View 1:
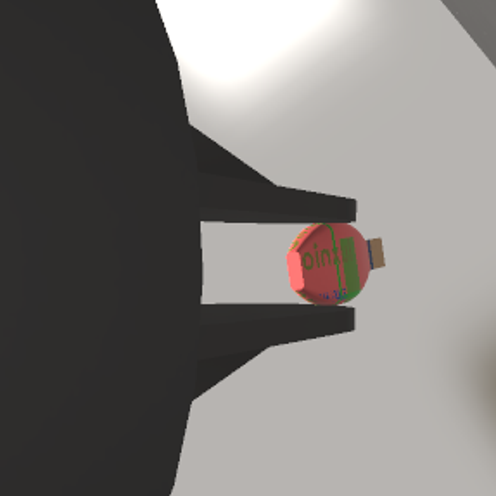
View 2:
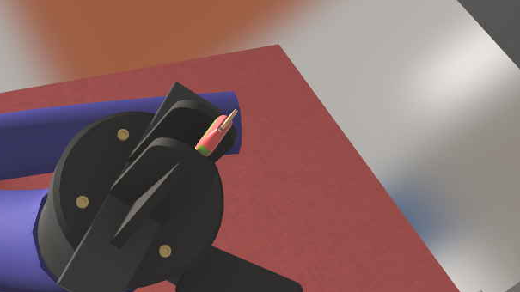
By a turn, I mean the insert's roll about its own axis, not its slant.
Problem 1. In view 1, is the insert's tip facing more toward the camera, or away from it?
away
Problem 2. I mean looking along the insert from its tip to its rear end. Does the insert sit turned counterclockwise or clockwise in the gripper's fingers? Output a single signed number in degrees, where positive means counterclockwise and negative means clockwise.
-7
